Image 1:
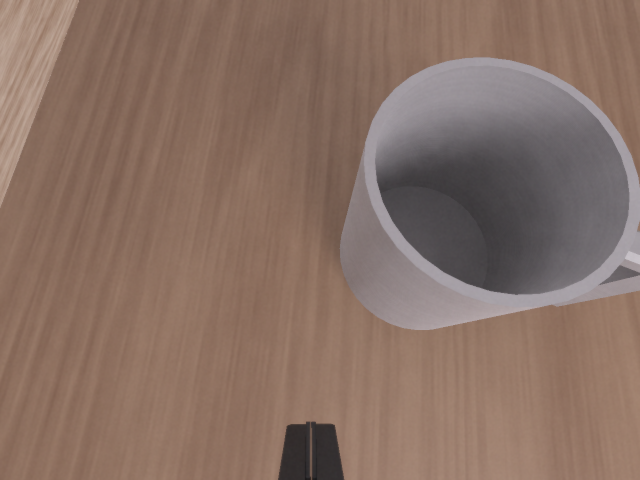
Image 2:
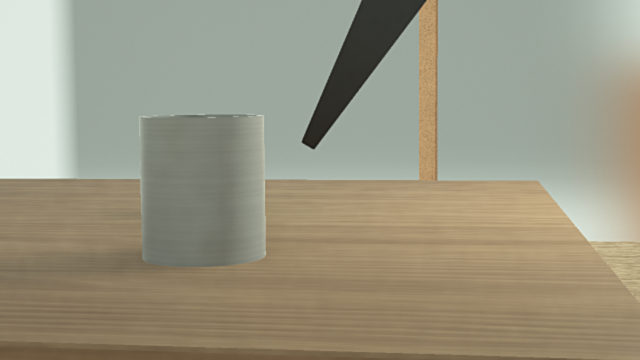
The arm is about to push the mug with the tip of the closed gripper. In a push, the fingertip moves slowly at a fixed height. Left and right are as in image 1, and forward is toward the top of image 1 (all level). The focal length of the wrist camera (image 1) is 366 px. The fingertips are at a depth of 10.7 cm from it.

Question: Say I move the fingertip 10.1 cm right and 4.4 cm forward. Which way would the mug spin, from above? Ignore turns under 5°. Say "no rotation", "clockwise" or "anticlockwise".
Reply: no rotation

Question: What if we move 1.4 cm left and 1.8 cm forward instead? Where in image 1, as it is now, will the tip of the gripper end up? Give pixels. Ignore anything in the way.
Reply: [266, 371]

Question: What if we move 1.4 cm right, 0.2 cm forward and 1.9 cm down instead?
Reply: [352, 415]

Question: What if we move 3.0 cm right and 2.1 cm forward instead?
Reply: [408, 358]

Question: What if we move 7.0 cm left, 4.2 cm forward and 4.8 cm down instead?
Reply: [155, 309]

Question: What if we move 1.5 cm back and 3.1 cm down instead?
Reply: [310, 462]

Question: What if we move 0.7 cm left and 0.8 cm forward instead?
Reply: [288, 406]
